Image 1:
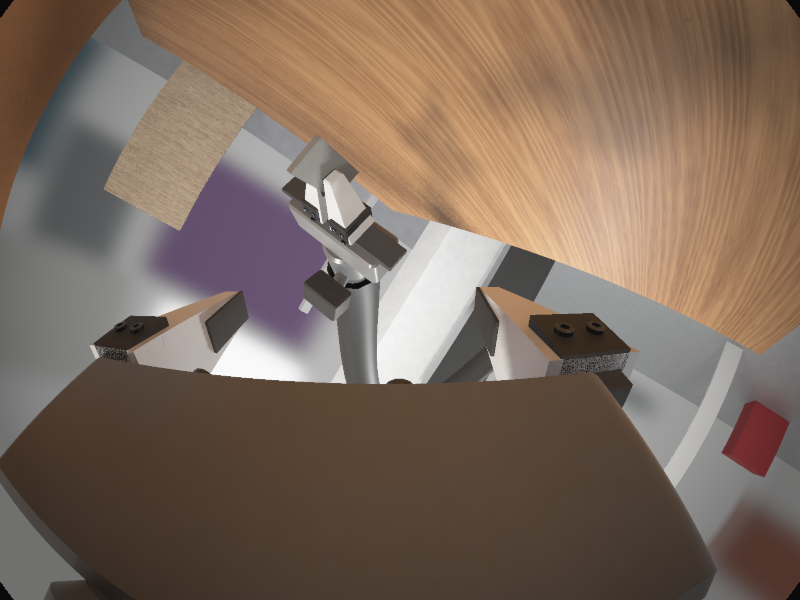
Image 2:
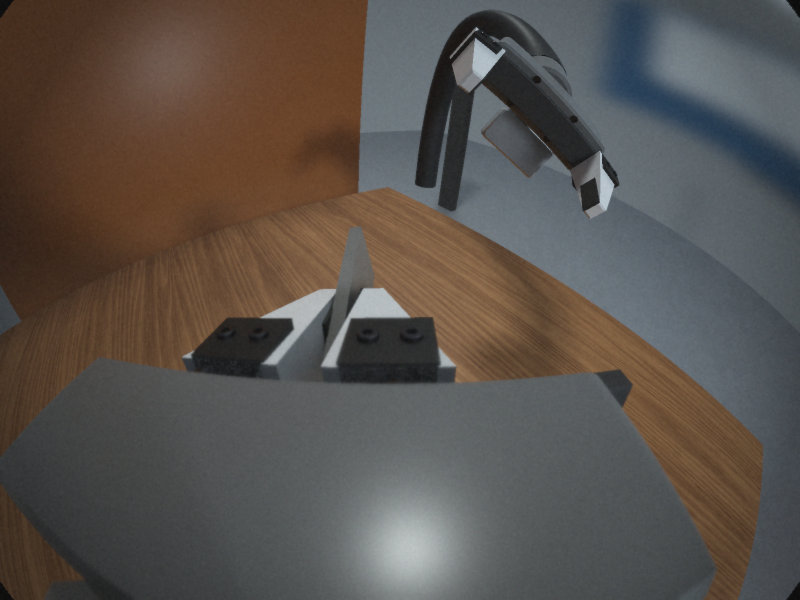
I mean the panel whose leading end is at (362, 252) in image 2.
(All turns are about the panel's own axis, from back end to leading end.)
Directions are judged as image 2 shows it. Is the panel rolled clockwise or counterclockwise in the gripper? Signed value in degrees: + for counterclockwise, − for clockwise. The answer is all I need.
6.9
